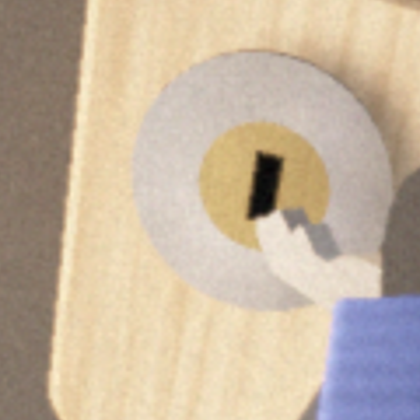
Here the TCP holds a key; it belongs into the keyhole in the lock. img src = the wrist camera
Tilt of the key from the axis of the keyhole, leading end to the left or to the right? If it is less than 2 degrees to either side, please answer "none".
Left
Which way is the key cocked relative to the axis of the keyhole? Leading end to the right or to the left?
Left
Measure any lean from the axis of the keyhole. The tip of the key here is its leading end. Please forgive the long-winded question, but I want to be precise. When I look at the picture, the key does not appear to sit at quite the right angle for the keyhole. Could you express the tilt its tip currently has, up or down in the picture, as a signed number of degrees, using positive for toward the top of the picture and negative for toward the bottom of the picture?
+2°
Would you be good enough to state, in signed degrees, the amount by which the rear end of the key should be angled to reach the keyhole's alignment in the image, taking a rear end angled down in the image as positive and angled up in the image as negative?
-2°
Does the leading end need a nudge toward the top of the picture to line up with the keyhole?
Yes
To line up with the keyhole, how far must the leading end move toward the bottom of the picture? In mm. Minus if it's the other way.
-2.0
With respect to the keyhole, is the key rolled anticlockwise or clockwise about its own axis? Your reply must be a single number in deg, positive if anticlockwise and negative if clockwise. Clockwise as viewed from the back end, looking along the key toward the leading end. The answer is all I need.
14
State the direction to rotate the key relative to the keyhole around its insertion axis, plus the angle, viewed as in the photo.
clockwise, 14°
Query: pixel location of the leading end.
[269, 228]
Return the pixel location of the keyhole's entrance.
[265, 188]
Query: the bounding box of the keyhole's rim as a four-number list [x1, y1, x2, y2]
[245, 149, 285, 225]
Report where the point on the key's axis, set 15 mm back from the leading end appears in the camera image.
[337, 270]
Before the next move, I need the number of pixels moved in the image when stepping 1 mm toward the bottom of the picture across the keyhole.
10.8
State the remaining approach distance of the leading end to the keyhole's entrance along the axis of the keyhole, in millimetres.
Hard to tell from nearly end-on: about 0 to 12 mm. A look from the side would help.
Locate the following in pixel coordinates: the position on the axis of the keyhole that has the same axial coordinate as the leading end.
[261, 206]
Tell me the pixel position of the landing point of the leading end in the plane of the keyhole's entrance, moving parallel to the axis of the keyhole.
[272, 208]
